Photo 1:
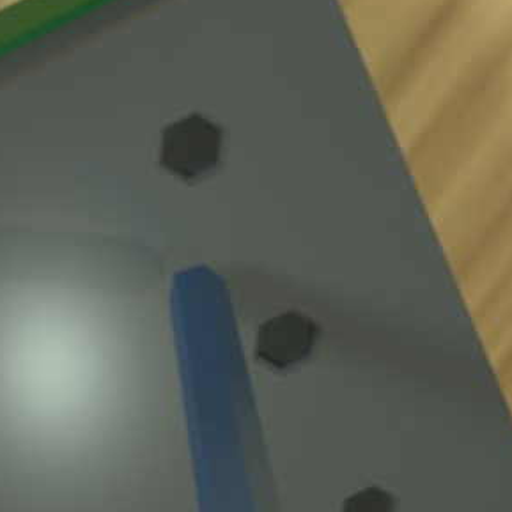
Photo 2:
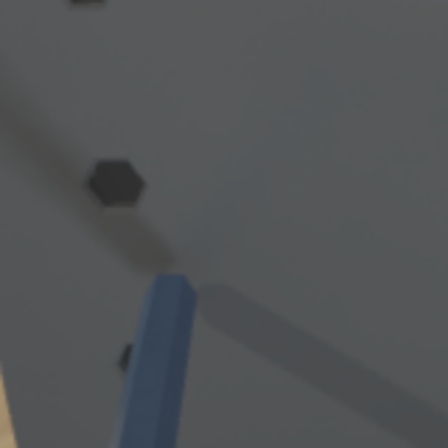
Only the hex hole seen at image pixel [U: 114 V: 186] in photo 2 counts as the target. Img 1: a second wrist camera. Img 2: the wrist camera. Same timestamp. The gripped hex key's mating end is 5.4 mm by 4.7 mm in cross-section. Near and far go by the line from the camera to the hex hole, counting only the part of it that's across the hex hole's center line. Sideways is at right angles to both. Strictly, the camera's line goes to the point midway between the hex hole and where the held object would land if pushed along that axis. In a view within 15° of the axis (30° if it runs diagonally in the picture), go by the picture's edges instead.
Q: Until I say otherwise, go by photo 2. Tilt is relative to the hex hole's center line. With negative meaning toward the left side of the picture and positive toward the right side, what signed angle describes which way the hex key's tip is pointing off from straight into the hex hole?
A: -7°
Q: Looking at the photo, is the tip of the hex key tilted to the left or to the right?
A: To the left.
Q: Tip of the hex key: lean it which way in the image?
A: Right
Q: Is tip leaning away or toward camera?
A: away
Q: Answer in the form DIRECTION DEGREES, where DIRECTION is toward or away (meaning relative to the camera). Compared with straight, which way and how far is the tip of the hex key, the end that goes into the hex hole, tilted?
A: away 5
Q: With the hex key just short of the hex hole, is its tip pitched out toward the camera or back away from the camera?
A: Back away from the camera
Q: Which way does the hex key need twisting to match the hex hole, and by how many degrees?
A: Counterclockwise, 5°
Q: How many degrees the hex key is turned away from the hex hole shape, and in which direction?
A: 5° clockwise
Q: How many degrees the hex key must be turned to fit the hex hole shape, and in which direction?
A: 5° counterclockwise
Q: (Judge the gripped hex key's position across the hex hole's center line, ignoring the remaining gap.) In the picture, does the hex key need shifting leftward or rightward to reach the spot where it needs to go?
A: It needs shifting leftward.
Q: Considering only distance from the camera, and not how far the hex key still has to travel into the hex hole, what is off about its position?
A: It is too far from the camera
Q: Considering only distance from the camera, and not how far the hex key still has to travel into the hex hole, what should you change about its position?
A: Move it closer to the camera
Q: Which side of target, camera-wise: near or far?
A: Far.
